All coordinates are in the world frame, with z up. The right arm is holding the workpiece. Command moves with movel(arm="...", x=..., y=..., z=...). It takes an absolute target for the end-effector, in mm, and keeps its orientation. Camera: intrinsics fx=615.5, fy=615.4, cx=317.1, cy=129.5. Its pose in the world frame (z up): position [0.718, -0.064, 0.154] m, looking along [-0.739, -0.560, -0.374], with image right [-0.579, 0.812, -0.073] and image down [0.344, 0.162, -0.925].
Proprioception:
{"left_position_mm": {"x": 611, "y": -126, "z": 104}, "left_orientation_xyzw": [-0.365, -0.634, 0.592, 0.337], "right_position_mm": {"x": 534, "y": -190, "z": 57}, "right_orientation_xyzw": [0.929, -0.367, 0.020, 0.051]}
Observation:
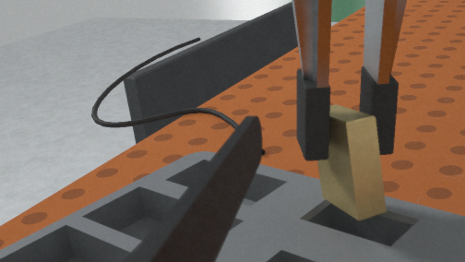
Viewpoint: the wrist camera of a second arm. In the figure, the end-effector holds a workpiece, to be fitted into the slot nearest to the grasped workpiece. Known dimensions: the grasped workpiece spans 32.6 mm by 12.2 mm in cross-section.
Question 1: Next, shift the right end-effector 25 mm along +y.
movel(arm="right", x=534, y=-165, z=57)
